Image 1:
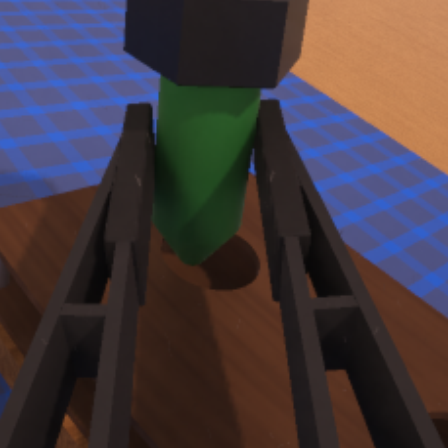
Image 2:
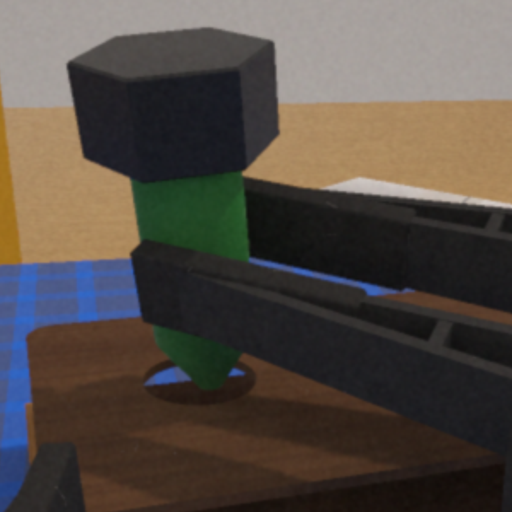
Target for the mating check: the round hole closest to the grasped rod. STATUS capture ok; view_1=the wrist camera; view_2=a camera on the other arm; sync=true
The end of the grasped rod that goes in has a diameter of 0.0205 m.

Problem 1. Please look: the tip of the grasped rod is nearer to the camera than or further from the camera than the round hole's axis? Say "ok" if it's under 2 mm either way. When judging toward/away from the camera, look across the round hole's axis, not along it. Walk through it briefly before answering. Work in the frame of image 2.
Image 2: tip at (210, 382), round hole at (199, 378)
Image 1: tip at (191, 257), round hole at (210, 255)
Let g be the gap along the axis, d the offset away from image 2's camera, and s the offset to the right in image 2
s ≈ 2.3 mm
In image 2 it looks -0.9 mm out along the axis: 0.9 g + 0.44 d = -0.9
In image 1 it looks -4.1 mm across the axis (right is positive): 0.74 d + 0.67 s = -4.1
Solving: g = 2.7 mm, d = -7.6 mm
Answer: Nearer
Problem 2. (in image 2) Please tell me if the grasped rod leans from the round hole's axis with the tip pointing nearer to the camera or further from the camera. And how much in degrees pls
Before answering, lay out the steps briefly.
If it were straight, the grasped rod would be seen about 63° from end-on
It's seen about 57° from end-on
Its rear end leans 63 - 57 = 6° nearer to the camera, so its tip points further from the camera
Answer: 6° further
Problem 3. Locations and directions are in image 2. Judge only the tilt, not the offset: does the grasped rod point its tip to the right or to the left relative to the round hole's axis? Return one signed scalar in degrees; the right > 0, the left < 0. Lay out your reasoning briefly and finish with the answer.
Tip at (210, 382)
50 mm back along its center line: (183, 152)
If it were straight, that would be at (205, 143)
The difference has a component of 21.7 px to the left
At about 5.48 px/mm, that's 21.7 / 5.48 = 4.0 mm
Its rear end leans asin(4.0 / 50) = 5° that way, so its tip points to the right
Answer: 5
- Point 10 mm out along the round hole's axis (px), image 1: (221, 223)
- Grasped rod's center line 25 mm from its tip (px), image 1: (201, 168)
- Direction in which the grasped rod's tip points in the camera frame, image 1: [-0.09, 0.92, 0.38]
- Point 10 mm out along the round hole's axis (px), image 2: (198, 337)
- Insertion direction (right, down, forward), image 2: [-0.02, 0.89, 0.46]
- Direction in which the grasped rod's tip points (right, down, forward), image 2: [0.05, 0.82, 0.57]
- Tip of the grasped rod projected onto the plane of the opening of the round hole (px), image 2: (210, 394)
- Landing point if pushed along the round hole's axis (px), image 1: (188, 266)
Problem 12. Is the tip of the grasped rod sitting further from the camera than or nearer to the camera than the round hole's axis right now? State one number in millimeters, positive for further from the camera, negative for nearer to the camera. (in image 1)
-6.8
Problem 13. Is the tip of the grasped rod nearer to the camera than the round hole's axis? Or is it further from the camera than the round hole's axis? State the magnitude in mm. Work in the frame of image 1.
6.8 mm nearer
